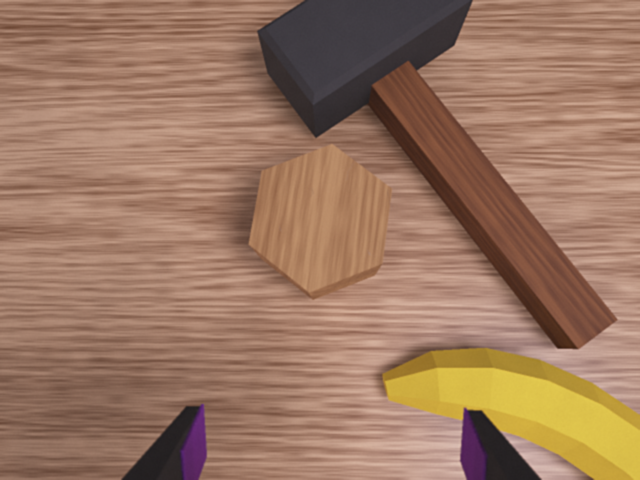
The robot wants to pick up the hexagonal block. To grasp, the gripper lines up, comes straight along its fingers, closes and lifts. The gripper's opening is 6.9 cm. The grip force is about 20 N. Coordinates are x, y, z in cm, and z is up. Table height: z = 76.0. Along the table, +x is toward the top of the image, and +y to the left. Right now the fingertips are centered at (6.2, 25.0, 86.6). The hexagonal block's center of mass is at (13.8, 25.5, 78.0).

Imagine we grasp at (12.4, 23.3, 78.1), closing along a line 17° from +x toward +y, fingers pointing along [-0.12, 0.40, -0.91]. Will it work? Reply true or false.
false
